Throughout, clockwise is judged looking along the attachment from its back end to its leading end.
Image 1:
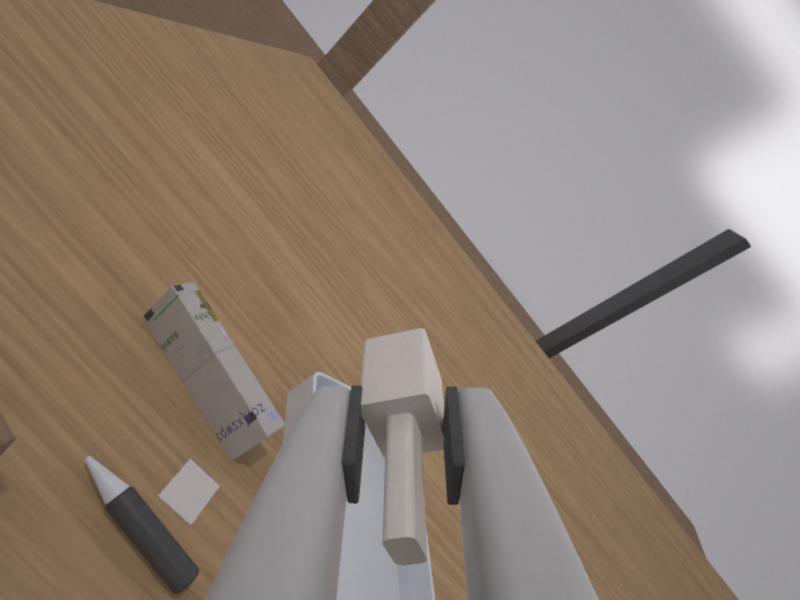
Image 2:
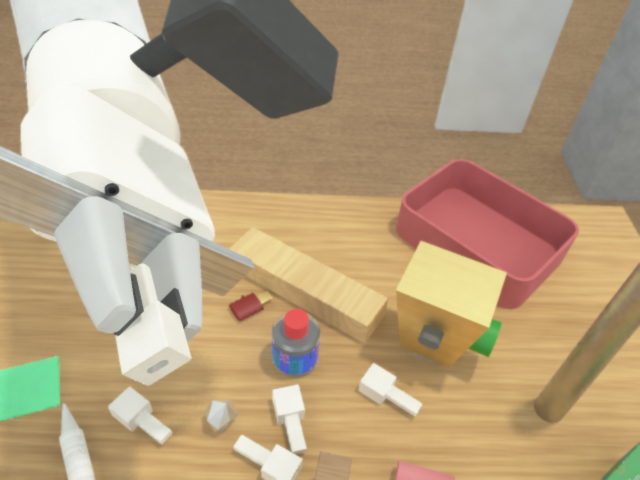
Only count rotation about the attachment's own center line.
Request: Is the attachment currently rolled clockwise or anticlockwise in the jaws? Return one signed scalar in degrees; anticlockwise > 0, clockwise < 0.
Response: +16
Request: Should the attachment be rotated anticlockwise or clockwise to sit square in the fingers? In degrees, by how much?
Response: 16° clockwise
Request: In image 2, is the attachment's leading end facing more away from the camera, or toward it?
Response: Toward
